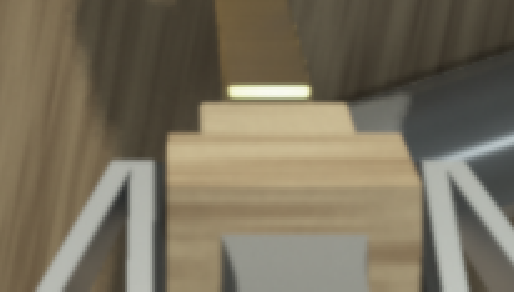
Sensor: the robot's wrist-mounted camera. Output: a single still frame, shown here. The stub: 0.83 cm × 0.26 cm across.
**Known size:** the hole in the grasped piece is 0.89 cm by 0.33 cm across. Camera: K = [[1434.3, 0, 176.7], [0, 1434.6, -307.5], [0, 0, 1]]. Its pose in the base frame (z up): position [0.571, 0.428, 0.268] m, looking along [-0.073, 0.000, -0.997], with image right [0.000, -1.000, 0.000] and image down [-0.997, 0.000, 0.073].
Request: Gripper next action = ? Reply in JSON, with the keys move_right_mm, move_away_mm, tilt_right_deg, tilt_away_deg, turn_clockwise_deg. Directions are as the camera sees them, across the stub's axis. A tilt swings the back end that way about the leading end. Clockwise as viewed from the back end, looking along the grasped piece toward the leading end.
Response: {"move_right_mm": 0.2, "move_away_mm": 0.0, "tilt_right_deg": 0, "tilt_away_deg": 0, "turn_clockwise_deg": 0}

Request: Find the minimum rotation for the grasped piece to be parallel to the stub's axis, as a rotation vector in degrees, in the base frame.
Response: [0, 0, 0]

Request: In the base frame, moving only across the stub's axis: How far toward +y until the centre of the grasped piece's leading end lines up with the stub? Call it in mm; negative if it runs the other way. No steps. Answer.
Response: -0.2

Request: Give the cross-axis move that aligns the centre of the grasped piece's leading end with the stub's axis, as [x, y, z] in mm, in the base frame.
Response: [0.0, -0.2, 0.0]

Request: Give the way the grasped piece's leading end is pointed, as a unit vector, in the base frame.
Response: [-0.01, 0.00, -1.00]

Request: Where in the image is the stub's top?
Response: (269, 103)

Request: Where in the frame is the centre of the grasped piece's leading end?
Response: (273, 142)

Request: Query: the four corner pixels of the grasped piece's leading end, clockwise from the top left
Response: (199, 101), (347, 101), (346, 182), (199, 182)

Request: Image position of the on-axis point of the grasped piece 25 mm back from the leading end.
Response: (297, 280)

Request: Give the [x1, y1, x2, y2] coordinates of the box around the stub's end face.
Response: [230, 95, 307, 110]

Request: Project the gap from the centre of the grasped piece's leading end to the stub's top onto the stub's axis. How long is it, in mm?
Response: 9.2 mm

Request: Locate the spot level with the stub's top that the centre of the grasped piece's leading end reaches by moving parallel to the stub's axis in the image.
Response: (266, 103)

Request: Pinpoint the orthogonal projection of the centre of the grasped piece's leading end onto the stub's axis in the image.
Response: (275, 141)
